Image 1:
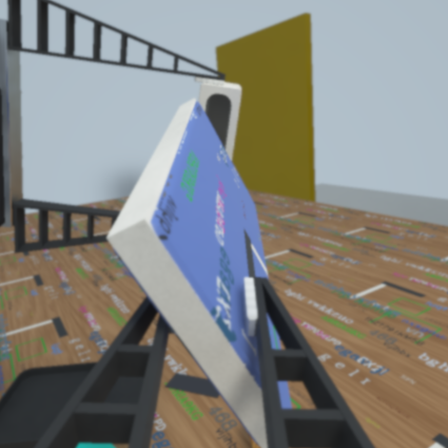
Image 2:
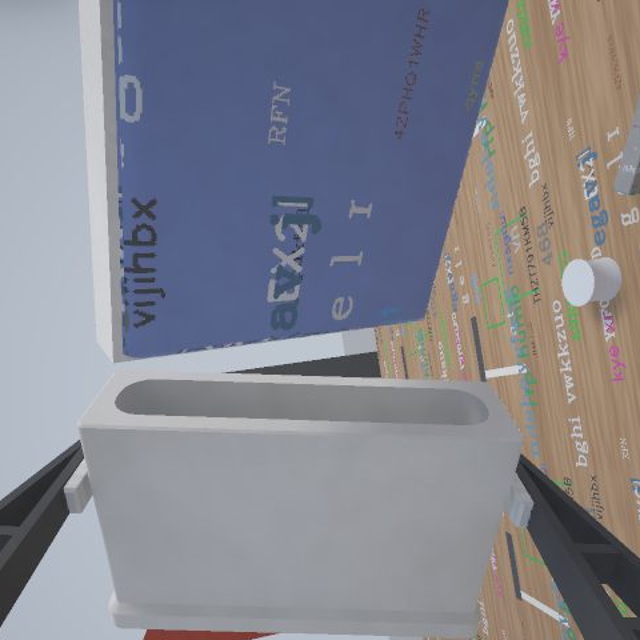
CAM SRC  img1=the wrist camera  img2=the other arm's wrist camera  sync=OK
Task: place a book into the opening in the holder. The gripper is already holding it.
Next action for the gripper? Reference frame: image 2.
Swing the book's back end 6° to the left, pivoting on its tip. Turn it 36° clockwise, as seen from its back end. Shift the book 2.4 mm to the right and 4.0 mm toward the viewer. Then push it straight in.
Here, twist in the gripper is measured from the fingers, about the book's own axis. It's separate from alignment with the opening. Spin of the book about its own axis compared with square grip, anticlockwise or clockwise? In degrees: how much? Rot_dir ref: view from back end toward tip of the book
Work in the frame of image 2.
30° anticlockwise
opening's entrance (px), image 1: x=211, y=160
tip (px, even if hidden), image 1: x=220, y=161
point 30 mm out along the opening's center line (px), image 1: x=209, y=173
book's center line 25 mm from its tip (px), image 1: x=219, y=179
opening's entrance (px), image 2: x=302, y=400
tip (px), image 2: x=290, y=328
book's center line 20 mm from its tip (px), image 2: x=308, y=202
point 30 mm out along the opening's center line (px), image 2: x=308, y=217
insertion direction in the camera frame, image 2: [-0.03, 0.87, 0.49]
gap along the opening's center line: 11.4 mm
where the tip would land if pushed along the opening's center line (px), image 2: x=289, y=388
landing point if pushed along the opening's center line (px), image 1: x=220, y=156
